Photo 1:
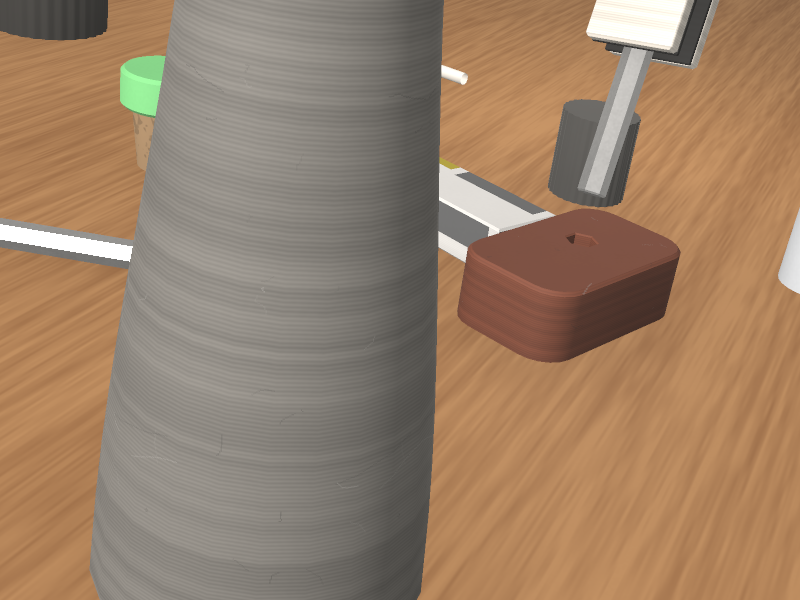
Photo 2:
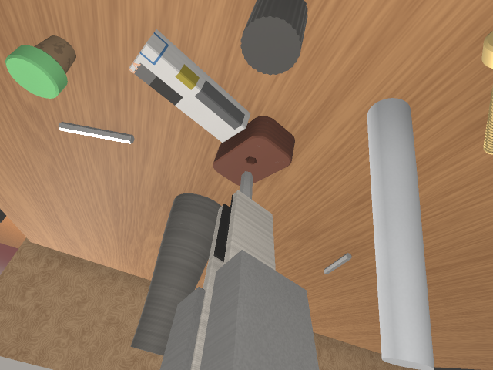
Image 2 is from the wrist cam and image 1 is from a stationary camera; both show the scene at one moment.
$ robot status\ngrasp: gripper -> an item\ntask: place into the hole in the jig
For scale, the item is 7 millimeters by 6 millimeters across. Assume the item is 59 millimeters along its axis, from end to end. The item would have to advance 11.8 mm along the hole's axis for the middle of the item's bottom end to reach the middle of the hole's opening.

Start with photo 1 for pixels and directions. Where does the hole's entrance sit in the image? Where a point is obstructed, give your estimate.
[581, 239]
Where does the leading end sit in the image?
[590, 194]
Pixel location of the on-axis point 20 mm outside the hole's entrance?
[598, 161]
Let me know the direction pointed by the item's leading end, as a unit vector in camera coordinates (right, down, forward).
[-0.31, 0.95, 0.05]
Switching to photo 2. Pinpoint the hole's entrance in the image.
[251, 160]
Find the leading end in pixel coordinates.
[247, 175]
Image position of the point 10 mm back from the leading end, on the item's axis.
[246, 184]
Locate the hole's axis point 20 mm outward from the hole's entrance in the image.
[244, 186]
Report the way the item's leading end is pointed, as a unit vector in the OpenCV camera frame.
[0.05, -0.53, 0.84]
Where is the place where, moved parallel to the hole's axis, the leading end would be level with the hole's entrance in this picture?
[251, 160]
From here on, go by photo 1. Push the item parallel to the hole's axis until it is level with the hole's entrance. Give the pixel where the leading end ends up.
[581, 239]
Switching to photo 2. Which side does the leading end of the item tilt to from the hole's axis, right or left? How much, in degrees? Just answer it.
5° left
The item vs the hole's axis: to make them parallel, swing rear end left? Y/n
Yes
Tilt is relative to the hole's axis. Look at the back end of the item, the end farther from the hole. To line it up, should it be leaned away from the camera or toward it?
Away
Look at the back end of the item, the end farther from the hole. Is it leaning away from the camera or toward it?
Toward it
